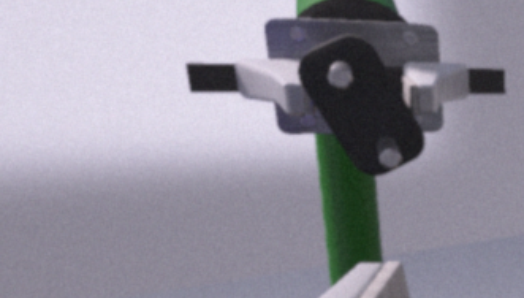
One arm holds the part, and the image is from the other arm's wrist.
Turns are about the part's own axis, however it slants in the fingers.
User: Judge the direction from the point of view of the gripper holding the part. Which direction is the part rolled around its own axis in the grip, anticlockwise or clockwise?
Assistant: clockwise

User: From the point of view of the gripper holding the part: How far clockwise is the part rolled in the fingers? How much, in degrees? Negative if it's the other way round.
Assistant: 26

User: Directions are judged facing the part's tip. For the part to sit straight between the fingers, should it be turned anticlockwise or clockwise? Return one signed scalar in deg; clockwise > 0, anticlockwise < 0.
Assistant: 26

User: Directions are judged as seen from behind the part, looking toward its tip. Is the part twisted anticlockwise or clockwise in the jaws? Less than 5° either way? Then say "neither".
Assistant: clockwise
